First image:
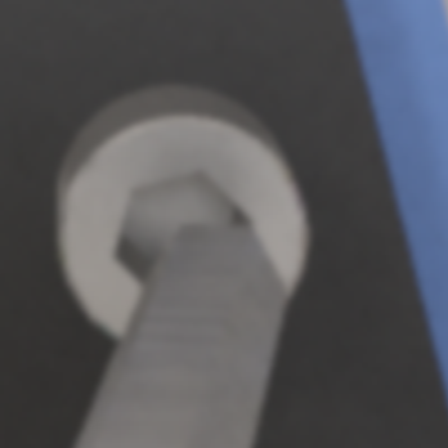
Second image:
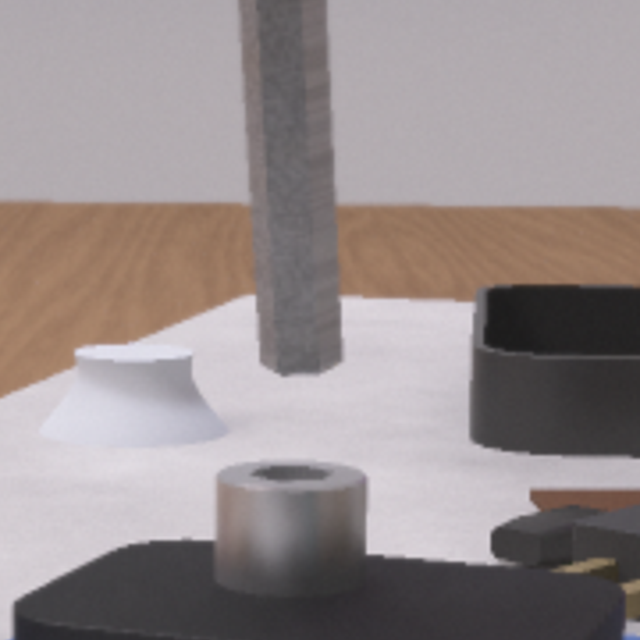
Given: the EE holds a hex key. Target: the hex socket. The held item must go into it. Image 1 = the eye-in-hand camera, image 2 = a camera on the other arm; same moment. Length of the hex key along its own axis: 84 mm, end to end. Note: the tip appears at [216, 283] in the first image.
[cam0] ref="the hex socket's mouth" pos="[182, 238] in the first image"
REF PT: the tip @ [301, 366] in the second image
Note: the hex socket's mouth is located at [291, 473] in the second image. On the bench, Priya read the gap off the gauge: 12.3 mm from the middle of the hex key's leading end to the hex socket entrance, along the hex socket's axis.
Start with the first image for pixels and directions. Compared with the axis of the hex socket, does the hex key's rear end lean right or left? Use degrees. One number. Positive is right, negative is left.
-9
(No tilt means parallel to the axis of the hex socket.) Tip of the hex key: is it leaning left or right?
Right.
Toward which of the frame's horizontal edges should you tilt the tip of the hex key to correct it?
Toward the bottom edge
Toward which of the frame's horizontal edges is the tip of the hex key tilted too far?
Toward the top edge
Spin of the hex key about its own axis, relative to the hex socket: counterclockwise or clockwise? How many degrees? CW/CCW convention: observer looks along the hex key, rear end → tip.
16° clockwise
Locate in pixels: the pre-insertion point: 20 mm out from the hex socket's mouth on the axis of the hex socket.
[199, 310]
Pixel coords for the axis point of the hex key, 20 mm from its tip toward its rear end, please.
[188, 372]
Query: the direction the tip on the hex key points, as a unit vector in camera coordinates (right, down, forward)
[0.20, -0.19, 0.96]
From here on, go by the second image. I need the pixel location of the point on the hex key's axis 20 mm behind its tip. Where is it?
[292, 196]
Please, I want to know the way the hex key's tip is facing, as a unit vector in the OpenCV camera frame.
[0.05, 0.94, 0.34]
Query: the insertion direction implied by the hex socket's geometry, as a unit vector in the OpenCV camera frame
[-0.01, 0.98, 0.21]
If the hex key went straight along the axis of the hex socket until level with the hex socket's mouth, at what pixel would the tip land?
[300, 471]
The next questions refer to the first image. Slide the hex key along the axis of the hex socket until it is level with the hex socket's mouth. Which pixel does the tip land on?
[205, 240]
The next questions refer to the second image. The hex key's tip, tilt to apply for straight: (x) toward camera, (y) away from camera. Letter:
x
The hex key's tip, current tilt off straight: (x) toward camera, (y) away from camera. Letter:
y
